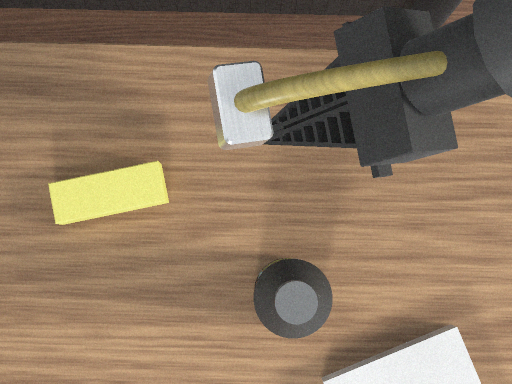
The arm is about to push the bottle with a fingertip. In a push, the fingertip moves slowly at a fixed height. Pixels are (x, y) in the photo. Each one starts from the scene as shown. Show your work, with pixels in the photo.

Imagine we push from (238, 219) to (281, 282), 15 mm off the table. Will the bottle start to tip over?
Center of mass: (290, 295)
The push is 15 mm up, and the edge of the base is 28 mm past the center of mass.
Tipping takes table friction over about 1.9, and most tables have less.
Answer: No

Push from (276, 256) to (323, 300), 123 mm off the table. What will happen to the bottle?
Center of mass: (290, 295)
The push is 123 mm up, and the edge of the base is 28 mm past the center of mass.
Tipping takes table friction over about 0.2, and most tables have more.
Answer: It starts to tip over.

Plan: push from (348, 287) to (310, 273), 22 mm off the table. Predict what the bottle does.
Center of mass: (290, 295)
The push is 22 mm up, and the edge of the base is 28 mm past the center of mass.
Tipping takes table friction over about 1.3, and most tables have less.
Answer: It slides along, and stays upright.
